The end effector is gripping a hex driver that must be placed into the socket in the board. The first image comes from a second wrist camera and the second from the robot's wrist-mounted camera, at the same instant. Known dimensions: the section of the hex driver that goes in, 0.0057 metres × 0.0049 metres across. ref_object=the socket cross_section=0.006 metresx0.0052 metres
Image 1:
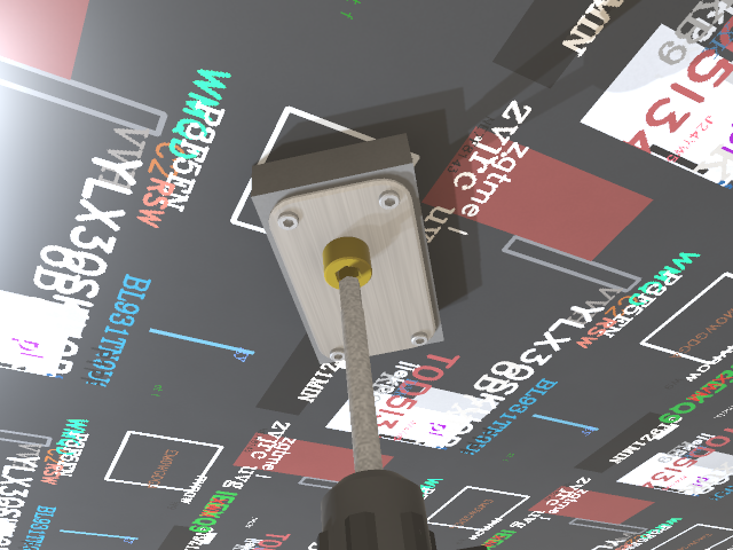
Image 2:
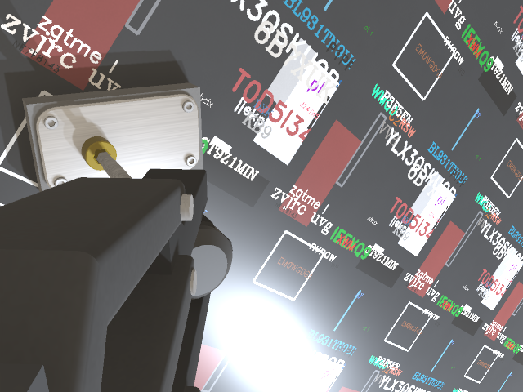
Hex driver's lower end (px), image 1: [349, 282]
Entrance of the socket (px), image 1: [348, 275]
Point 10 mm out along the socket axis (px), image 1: [351, 304]
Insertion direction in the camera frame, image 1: [-0.09, -0.72, 0.68]
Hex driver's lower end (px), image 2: [103, 157]
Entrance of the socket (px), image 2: [101, 156]
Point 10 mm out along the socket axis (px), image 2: [108, 163]
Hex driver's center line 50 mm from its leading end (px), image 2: [143, 203]
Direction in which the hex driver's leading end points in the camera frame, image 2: [-0.51, -0.35, 0.79]
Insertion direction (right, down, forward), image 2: [-0.51, -0.35, 0.78]
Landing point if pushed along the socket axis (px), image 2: [101, 156]
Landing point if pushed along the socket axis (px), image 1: [348, 275]
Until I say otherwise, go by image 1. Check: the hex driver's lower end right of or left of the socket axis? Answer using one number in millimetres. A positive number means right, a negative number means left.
0.0
